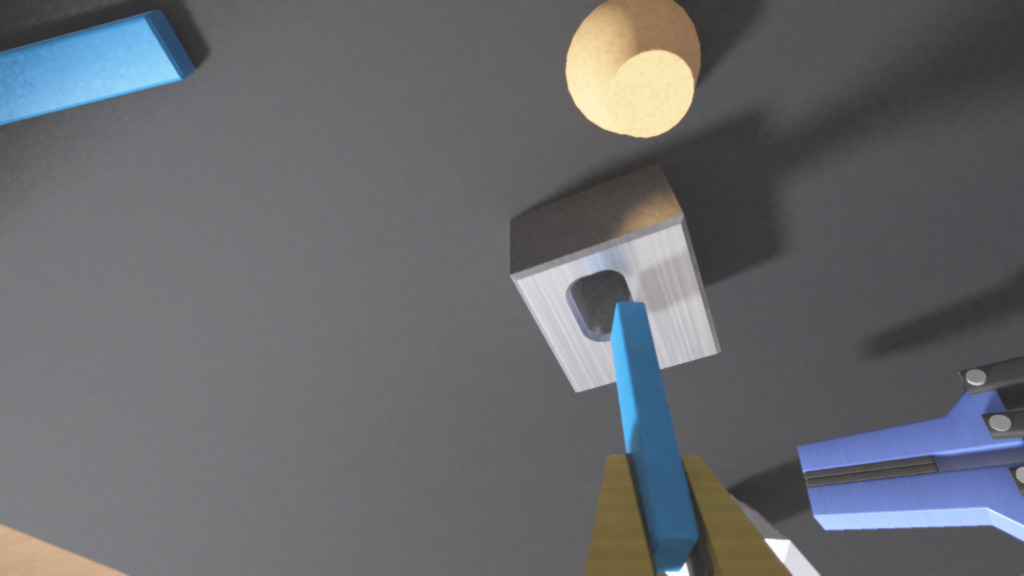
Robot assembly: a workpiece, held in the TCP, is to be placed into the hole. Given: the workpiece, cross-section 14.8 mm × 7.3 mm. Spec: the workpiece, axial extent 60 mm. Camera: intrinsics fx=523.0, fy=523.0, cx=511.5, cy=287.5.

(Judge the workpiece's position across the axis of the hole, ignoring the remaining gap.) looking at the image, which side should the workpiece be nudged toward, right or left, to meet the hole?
left
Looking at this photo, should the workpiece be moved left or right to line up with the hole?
It should be moved left.
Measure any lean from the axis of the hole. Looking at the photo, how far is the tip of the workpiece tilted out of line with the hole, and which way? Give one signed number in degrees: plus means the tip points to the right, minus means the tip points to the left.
2.4°
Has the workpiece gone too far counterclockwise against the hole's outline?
No
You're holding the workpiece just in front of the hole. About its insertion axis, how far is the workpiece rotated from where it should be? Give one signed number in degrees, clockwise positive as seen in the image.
+23.9°
